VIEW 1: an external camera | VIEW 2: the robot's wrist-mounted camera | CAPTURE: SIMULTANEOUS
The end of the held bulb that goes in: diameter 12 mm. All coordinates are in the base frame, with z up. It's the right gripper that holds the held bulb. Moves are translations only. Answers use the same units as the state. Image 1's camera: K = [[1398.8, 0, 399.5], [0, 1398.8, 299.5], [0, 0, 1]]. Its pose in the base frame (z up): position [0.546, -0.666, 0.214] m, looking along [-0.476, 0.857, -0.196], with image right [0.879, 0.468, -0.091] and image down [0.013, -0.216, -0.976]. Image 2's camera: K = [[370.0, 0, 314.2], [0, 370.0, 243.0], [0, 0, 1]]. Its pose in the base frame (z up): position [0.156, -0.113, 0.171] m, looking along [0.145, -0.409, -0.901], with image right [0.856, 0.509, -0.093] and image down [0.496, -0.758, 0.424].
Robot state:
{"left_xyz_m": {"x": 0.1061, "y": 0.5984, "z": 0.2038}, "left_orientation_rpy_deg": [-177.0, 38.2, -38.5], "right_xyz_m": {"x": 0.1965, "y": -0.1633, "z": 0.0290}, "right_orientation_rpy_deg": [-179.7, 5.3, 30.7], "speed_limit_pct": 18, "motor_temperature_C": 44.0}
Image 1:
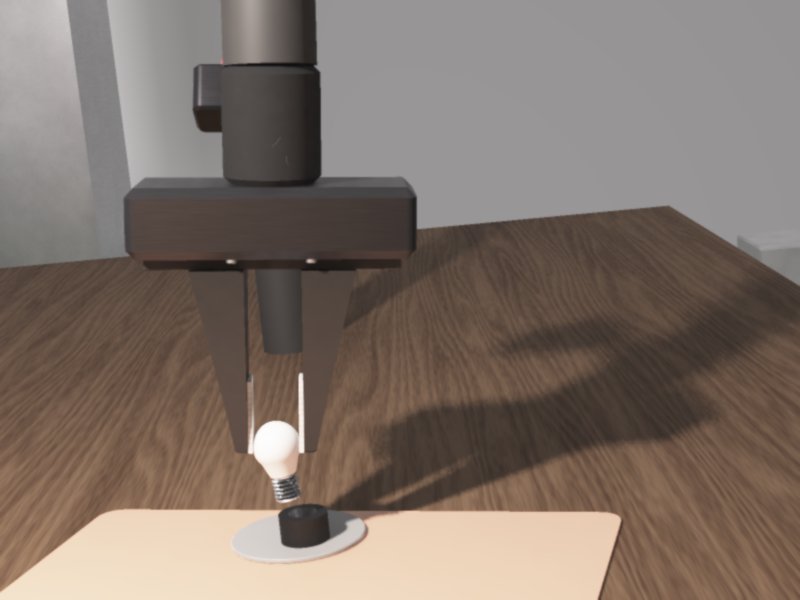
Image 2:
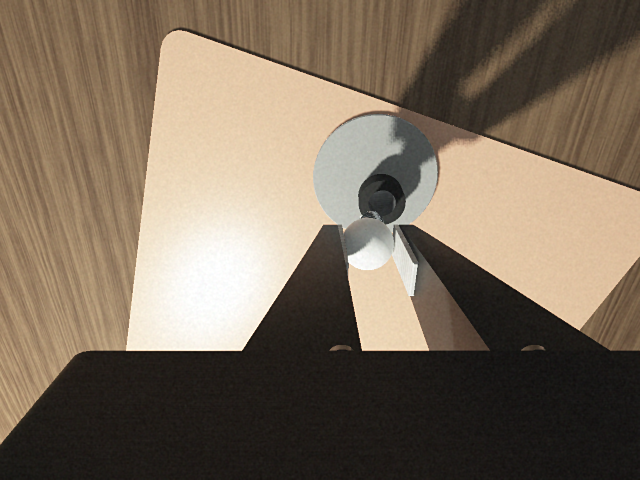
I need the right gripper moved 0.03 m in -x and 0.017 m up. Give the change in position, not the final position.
{"x": -0.0300, "y": 0.0000, "z": 0.0170}
